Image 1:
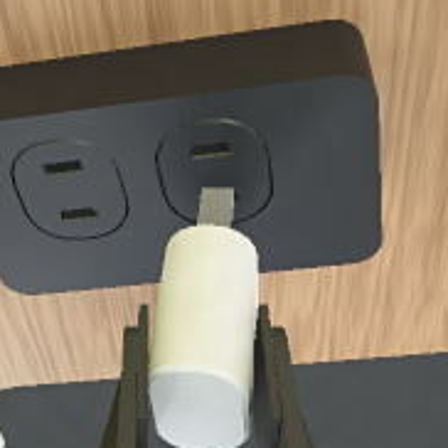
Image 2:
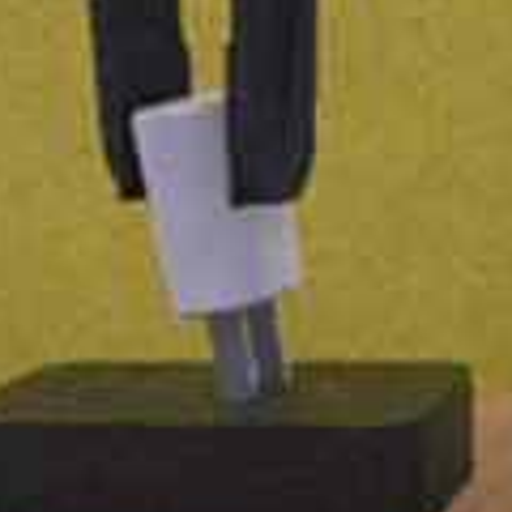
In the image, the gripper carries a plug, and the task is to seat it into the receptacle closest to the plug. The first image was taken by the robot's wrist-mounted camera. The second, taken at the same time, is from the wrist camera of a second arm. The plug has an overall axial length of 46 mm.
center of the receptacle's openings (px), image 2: [276, 384]
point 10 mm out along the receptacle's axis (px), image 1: [215, 210]
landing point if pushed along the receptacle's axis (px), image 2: [257, 395]
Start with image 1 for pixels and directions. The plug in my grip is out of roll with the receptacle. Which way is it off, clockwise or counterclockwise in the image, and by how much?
Clockwise, by 5°.
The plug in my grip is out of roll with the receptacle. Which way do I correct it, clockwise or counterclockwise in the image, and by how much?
Counterclockwise, by 5°.
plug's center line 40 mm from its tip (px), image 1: [201, 382]
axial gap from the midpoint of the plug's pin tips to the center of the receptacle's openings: 0.8 mm
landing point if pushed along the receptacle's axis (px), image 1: [220, 208]
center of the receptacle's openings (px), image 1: [214, 175]
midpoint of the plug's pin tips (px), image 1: [220, 211]
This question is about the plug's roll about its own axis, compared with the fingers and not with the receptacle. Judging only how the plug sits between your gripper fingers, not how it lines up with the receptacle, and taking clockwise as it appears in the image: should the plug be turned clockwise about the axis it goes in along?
Yes
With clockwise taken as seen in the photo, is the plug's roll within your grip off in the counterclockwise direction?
Yes
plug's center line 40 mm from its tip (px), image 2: [208, 139]
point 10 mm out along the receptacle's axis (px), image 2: [271, 325]
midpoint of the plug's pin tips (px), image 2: [257, 391]
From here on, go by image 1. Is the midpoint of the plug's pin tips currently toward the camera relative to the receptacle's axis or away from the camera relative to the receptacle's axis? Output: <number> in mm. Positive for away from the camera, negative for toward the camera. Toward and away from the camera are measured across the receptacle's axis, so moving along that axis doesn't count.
9.0
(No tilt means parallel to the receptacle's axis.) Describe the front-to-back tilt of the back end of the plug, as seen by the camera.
Leaning away from the camera
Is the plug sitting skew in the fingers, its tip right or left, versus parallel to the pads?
right
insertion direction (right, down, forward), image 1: [0.04, -0.67, 0.74]
